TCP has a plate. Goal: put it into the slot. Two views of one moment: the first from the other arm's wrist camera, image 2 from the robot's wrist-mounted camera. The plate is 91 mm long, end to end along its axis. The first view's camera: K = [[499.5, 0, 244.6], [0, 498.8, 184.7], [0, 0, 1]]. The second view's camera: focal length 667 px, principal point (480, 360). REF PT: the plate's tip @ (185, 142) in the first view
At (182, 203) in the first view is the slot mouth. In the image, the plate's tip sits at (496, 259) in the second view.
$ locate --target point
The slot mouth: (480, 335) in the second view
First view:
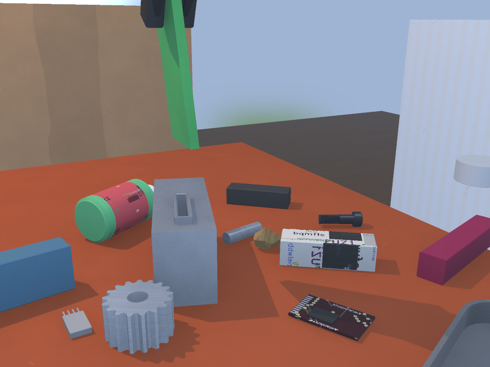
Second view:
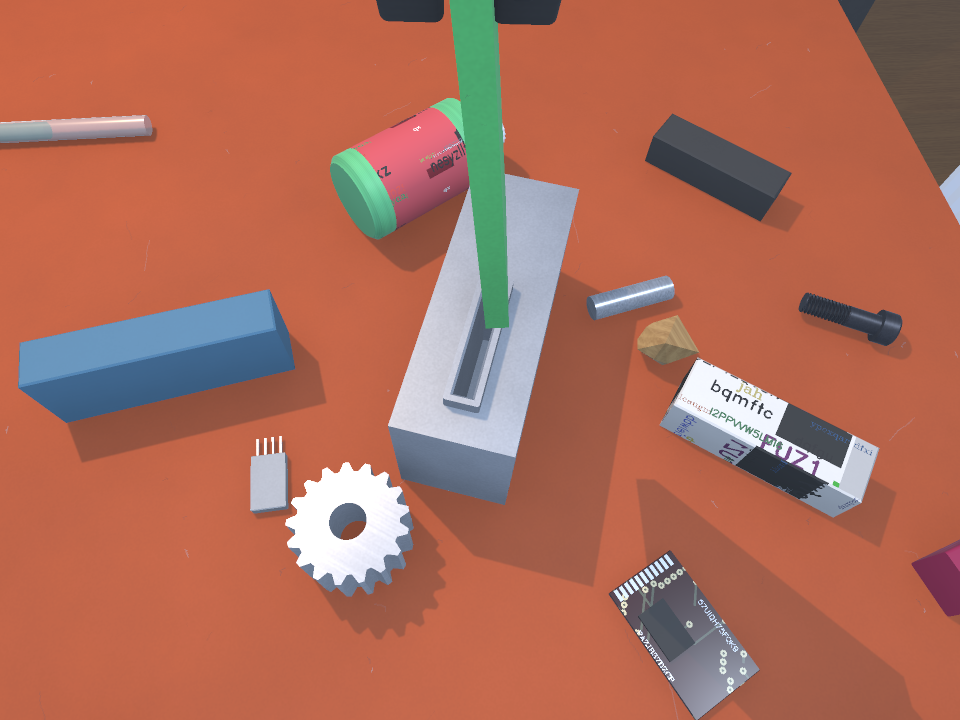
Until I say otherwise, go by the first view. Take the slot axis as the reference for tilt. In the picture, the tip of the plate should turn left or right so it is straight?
left
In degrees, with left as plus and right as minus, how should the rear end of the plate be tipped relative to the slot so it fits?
-5°
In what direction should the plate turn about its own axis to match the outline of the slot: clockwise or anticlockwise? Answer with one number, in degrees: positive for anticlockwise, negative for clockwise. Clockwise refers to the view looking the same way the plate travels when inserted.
-14
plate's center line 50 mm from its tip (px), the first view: (173, 53)
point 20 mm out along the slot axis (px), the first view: (181, 172)
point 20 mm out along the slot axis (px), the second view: (482, 297)
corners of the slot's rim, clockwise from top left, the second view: (486, 279), (504, 283), (472, 397), (452, 392)
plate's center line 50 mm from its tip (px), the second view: (483, 76)
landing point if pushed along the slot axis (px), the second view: (489, 338)
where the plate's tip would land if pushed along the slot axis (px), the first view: (187, 203)
